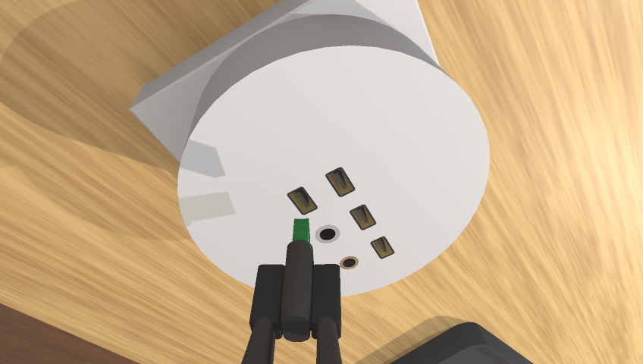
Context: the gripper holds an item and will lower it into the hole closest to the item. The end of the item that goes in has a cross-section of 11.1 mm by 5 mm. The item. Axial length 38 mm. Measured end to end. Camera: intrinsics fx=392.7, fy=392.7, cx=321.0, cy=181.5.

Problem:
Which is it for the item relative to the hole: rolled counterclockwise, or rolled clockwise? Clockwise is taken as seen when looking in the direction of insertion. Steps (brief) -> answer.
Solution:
Across its tip, its midline runs from (295, 229) to (309, 228)
Matched to the hole, that would run from (296, 231) to (308, 226)
So it's rolled about 26° clockwise
So: Clockwise

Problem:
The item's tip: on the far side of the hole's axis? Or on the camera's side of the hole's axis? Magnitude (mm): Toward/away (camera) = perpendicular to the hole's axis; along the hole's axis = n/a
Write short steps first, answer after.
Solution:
Tip at (302, 229), hole at (302, 201)
Gap along the axis ≈ 19.5 mm
Pushed straight in, it lands at (298, 194)
Its miss has a component of 6.9 px towards the camera
Scale that way ≈ 1.98 px/mm
Offset = 6.9 / 1.98 = 3.5 mm
So: Camera's side, 3.5 mm

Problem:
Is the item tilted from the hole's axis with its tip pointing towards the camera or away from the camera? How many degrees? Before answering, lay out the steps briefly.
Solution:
Tip at (302, 229)
30 mm back along its center line: (297, 305)
If it were straight, that would be at (311, 299)
The difference has a component of 4.8 px away from the camera
At about 2.13 px/mm, that's 4.8 / 2.13 = 2.3 mm
Its tail end leans asin(2.3 / 30) = 4° that way, so its tip points towards the camera
So: Towards, 4°
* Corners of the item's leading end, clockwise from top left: (294, 218), (308, 218), (310, 239), (296, 239)
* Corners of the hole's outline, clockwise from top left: (288, 194), (301, 188), (315, 207), (303, 213)
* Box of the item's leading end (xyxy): [294, 218, 310, 239]
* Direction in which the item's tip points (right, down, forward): [0.01, -0.66, 0.75]
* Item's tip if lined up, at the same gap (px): (307, 235)
